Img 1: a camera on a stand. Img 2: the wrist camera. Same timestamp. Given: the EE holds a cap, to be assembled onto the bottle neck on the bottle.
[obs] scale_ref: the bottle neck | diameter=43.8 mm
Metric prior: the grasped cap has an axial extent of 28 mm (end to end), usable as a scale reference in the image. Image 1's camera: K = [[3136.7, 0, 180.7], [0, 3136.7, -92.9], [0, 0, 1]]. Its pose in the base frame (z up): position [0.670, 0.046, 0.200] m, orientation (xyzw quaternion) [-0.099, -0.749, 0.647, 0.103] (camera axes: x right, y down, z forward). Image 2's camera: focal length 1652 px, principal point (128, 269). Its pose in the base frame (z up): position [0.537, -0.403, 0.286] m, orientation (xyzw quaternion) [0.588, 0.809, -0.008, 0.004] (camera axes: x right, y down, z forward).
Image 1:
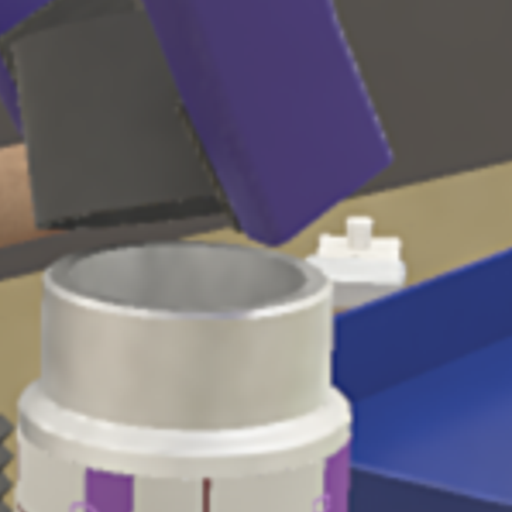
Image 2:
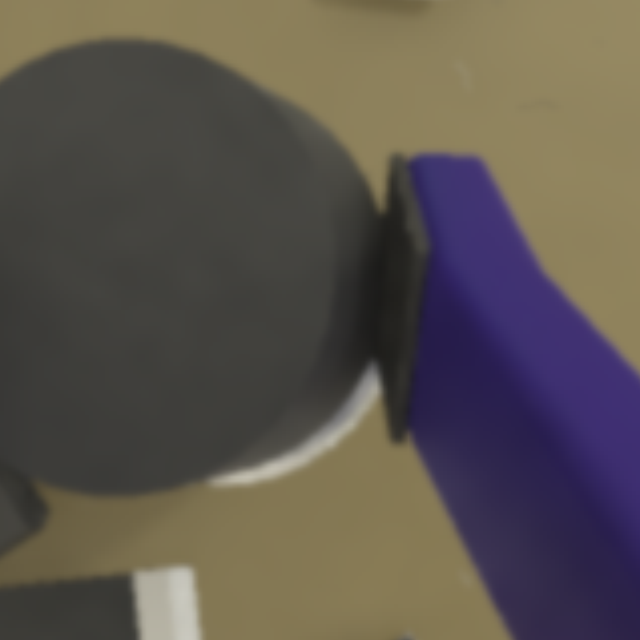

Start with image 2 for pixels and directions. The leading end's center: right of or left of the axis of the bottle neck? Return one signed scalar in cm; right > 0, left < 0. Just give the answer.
-0.44
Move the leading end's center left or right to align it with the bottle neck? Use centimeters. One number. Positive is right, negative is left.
0.44
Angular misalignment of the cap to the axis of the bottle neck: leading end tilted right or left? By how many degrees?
19 degrees right
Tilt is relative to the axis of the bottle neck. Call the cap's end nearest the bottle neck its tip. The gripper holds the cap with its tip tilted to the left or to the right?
The tip is tilted to the right.
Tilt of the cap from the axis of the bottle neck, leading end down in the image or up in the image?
Down
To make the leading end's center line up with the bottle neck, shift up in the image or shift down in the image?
Down
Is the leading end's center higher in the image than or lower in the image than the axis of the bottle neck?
Higher
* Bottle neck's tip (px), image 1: (188, 275)
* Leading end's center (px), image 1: (191, 208)
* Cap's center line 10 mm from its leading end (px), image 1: (182, 143)
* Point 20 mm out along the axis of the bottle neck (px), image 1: (191, 145)
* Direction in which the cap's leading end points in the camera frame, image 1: [0.13, 0.98, -0.16]
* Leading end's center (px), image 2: (193, 277)
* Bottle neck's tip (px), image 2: (226, 304)
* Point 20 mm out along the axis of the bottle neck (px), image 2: (234, 306)
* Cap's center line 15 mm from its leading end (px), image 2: (151, 271)
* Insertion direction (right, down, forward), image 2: [0.02, 0.01, 1.00]
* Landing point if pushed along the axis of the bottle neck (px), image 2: (191, 277)
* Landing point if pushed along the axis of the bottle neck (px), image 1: (189, 265)
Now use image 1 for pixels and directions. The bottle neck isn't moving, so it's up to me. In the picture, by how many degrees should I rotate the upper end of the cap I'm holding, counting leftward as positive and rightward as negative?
-9°
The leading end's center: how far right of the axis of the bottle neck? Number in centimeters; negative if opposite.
0.03
